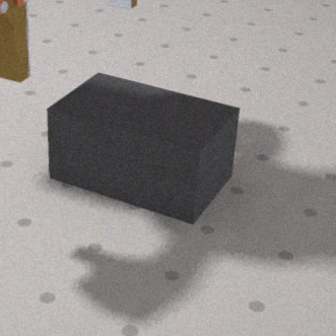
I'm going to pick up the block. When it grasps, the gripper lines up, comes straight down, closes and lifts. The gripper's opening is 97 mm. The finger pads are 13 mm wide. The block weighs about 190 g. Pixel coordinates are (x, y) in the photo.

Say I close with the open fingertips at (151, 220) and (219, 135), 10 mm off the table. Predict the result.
It's held firmly, and lifts cleanly.
